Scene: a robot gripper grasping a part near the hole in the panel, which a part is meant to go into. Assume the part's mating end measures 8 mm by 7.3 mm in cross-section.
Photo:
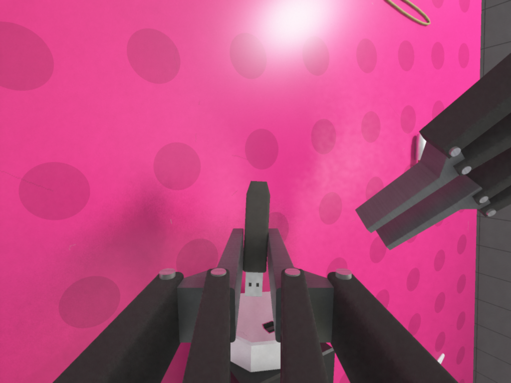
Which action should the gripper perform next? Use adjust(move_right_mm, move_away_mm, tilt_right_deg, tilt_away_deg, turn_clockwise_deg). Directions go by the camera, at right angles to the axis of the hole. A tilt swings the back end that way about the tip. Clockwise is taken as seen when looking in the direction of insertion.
adjust(9.6, 6.4, -1, -4, -32)
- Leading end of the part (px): (253, 293)
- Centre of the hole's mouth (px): (271, 326)
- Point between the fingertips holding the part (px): (255, 245)
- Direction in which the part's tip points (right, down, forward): [-0.05, 1.00, 0.05]
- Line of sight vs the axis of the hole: 58 deg
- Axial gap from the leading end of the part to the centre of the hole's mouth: 20 mm
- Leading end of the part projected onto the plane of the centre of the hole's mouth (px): (252, 333)
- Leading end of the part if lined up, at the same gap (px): (272, 288)
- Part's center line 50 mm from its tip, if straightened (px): (255, 190)
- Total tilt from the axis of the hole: 4 deg
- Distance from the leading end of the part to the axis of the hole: 12 mm
